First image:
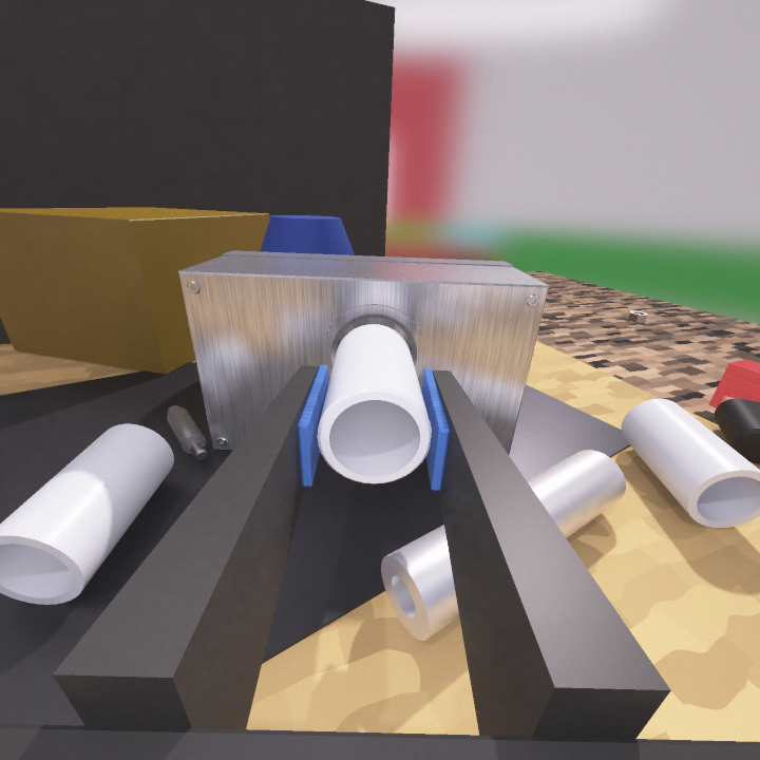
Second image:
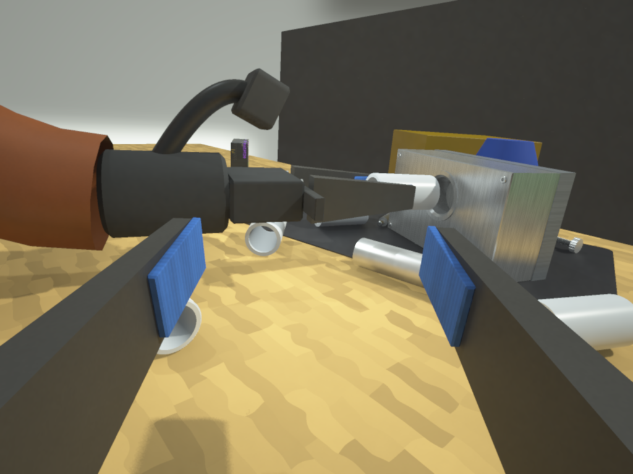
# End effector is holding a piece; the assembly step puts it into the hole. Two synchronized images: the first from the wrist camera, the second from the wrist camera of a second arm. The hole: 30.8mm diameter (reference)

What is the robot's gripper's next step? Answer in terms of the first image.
Shift the piece 0.003 m further from the camera. Then push it straight in.
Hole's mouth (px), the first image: [374, 356]
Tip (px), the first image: [373, 360]
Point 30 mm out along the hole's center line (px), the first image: [372, 390]
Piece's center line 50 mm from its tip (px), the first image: [374, 434]
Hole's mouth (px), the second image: [439, 195]
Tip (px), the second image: [428, 192]
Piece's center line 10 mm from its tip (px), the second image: [418, 192]
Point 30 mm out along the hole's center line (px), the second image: [408, 196]
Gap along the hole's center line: 0.011 m
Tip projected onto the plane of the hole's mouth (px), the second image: [439, 192]
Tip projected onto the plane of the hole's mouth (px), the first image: [373, 349]
